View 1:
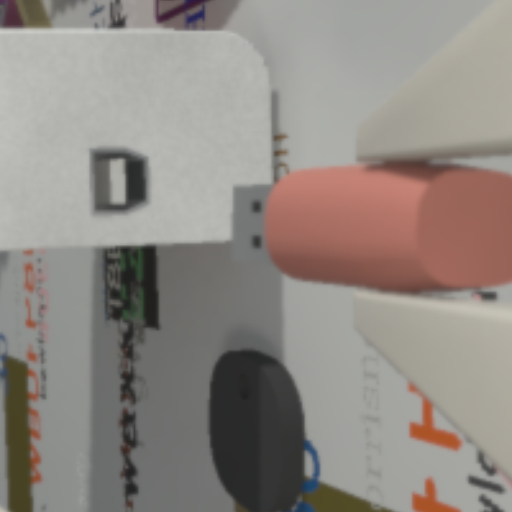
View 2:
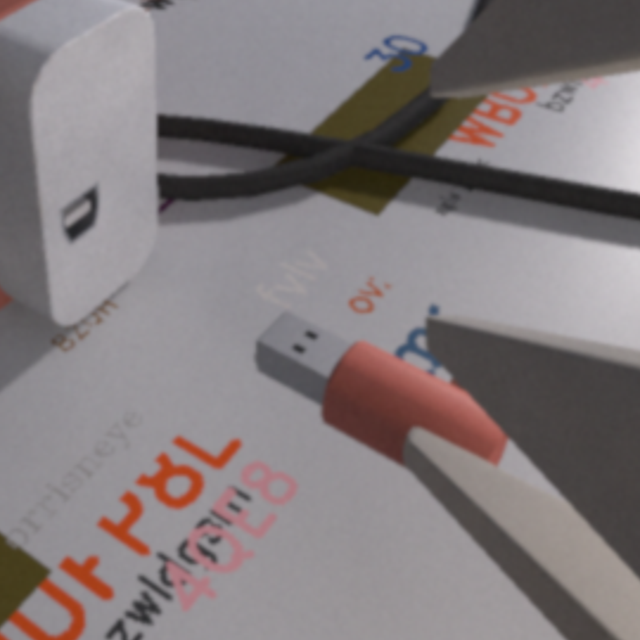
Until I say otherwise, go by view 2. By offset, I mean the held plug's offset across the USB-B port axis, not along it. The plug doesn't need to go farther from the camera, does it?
Yes, it does.
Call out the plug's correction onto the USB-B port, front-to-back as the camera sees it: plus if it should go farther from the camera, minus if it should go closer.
+4 mm
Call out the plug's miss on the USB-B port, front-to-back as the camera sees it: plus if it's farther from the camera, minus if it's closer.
-4 mm
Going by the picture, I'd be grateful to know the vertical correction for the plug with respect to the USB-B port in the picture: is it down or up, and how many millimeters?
Up, 4 mm
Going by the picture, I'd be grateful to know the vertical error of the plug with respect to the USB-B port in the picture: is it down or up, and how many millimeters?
Down, 4 mm
